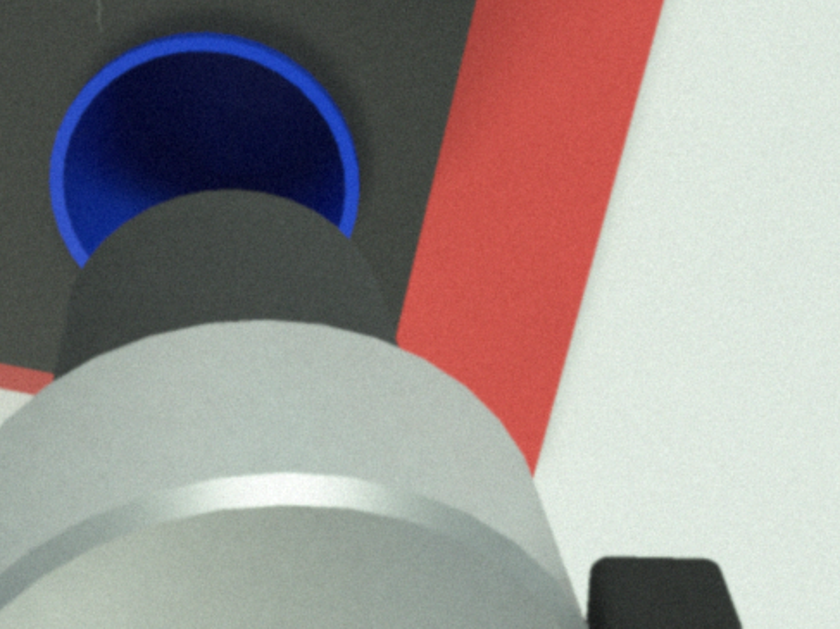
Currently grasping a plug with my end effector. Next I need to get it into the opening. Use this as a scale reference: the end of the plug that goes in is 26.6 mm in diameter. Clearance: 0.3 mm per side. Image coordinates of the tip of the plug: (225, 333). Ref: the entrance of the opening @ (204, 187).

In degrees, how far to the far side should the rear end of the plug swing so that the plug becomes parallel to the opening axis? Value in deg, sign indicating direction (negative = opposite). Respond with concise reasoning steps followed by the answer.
Tip at (225, 333)
30 mm back along its center line: (247, 593)
If it were straight, that would be at (177, 545)
The difference has a component of 35.3 px to the far side
At about 14.65 px/mm, that's 35.3 / 14.65 = 2.4 mm
Its rear end leans asin(2.4 / 30) = 5° that way, so its tip points to the near side
So: -5
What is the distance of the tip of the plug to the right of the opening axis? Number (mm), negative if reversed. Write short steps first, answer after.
Tip at (225, 333), opening at (204, 187)
Gap along the axis ≈ 29.9 mm
Pushed straight in, it lands at (254, 202)
Its miss has a component of 52.3 px right
Scale that way ≈ 10.46 px/mm
Offset = 52.3 / 10.46 = 5.0 mm
So: 5.0
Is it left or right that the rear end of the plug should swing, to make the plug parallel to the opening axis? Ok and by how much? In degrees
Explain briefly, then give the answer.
Tip at (225, 333)
30 mm back along its center line: (247, 593)
If it were straight, that would be at (177, 545)
The difference has a component of 80.9 px right
At about 16.71 px/mm, that's 80.9 / 16.71 = 4.8 mm
Its rear end leans asin(4.8 / 30) = 9° that way, so its tip points left
So: left, 9°
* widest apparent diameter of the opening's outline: 284 px
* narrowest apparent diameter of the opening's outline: 264 px
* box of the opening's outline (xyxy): [62, 51, 345, 317]
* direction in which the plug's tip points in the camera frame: [-0.13, -0.40, 0.91]
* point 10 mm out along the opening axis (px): (192, 224)
